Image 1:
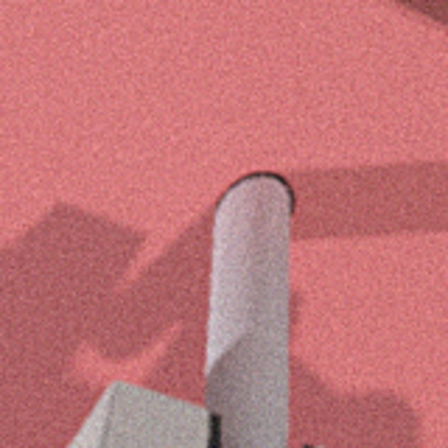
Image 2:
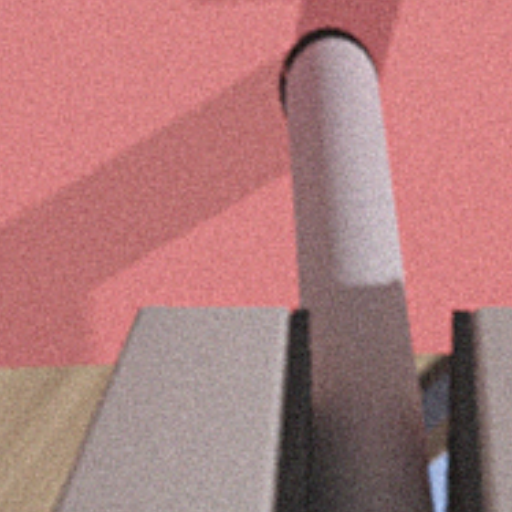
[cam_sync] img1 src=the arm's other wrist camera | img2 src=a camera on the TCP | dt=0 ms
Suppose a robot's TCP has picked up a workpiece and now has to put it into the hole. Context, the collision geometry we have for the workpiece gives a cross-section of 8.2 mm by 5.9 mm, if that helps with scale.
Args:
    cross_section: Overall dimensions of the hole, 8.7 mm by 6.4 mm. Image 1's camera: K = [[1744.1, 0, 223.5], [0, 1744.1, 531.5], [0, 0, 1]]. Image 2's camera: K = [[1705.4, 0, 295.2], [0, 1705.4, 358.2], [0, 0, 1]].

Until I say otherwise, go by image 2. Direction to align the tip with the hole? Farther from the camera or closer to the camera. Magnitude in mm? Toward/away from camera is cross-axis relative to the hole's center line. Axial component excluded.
0 mm
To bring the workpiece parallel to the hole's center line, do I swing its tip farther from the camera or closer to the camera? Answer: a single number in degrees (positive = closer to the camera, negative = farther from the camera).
-3
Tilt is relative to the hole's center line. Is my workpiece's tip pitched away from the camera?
No.
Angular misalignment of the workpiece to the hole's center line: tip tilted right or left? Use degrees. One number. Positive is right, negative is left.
-1
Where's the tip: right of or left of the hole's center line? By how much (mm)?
0 mm
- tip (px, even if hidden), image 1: (252, 211)
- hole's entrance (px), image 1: (254, 209)
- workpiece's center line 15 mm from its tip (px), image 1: (248, 321)
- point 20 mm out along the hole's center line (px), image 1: (247, 369)
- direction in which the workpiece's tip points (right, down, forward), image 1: [0.03, -0.72, 0.70]
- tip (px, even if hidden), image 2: (331, 89)
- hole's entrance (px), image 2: (328, 87)
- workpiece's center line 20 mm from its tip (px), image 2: (351, 289)
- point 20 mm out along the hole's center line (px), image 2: (342, 273)
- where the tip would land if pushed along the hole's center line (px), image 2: (331, 87)
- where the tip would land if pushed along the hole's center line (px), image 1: (252, 208)
